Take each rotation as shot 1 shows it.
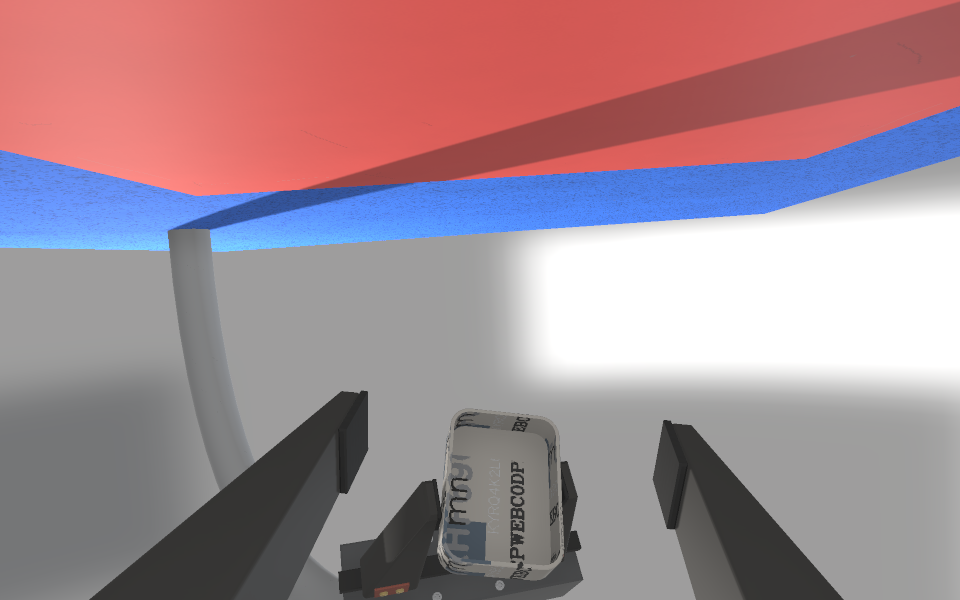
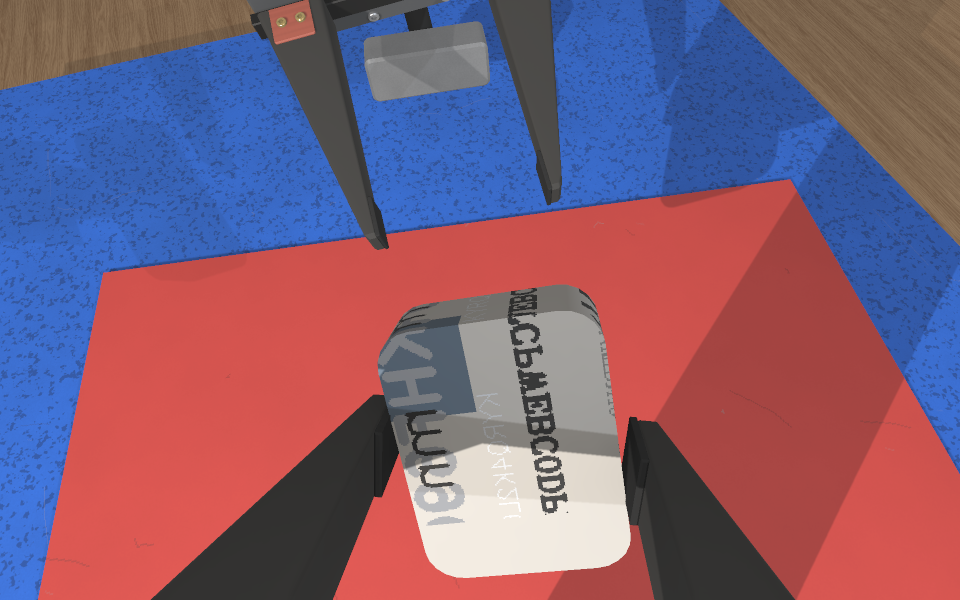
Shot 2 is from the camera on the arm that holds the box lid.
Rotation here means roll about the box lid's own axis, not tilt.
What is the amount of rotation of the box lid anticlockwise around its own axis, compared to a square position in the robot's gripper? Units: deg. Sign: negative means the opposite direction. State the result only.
-14
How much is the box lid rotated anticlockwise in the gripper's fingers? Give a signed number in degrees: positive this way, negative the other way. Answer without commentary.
-14
